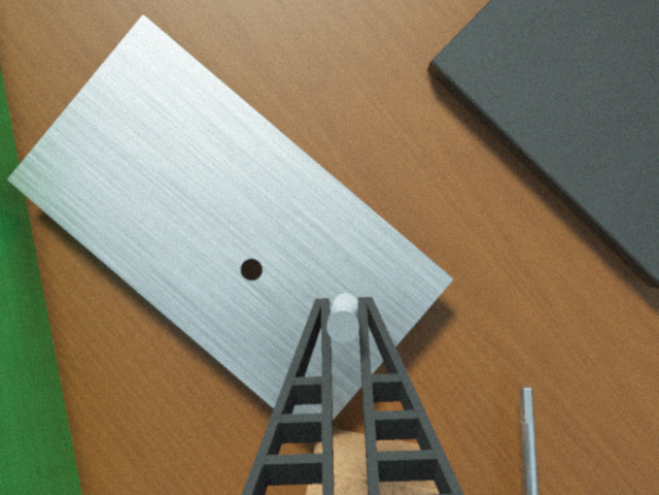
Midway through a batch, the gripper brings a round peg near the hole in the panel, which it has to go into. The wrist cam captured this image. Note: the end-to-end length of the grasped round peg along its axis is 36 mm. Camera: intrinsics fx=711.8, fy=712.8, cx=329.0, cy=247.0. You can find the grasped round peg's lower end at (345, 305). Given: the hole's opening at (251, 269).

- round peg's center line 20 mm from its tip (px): (344, 315)
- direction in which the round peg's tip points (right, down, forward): [0.03, -0.01, 1.00]
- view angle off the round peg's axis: 5°
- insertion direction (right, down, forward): [0.03, -0.01, 1.00]
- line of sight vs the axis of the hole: 9°
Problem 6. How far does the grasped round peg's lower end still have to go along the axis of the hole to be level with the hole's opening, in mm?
Hard to tell from nearly end-on: probably 48 to 70 mm. A look from the side would help.
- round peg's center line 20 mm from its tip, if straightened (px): (344, 315)
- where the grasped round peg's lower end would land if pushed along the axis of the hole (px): (347, 288)
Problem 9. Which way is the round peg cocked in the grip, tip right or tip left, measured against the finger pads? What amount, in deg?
1° right
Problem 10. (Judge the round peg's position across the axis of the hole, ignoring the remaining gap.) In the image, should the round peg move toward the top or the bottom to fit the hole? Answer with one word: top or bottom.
top
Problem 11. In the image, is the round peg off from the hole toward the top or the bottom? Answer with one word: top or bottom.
bottom
